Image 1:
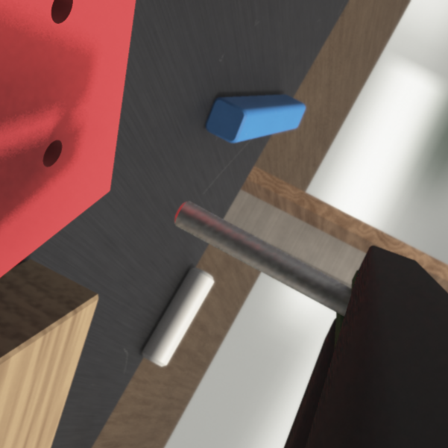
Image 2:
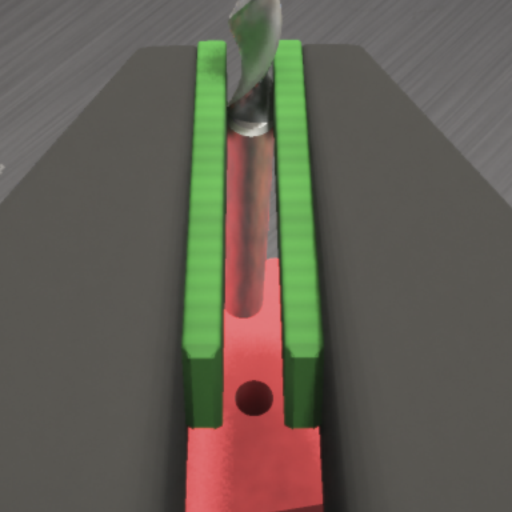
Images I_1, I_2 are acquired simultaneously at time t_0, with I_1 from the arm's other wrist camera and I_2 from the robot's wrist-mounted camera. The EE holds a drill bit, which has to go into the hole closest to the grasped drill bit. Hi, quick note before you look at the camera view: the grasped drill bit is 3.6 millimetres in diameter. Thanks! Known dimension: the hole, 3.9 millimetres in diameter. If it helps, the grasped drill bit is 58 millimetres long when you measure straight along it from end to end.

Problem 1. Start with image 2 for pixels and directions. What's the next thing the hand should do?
Move the drill bit 0.9 mm right. Then slide it straight in.
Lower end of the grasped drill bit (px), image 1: x=180, y=212
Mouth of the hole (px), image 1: x=52, y=153
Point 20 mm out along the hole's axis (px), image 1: x=189, y=223
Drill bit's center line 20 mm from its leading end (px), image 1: x=317, y=286
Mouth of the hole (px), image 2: x=254, y=398
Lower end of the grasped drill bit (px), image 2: x=243, y=302
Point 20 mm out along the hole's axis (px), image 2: x=253, y=294
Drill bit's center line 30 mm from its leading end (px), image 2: x=252, y=79
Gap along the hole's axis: 18.4 mm
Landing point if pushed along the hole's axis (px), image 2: x=245, y=397
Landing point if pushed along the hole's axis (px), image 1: x=54, y=147
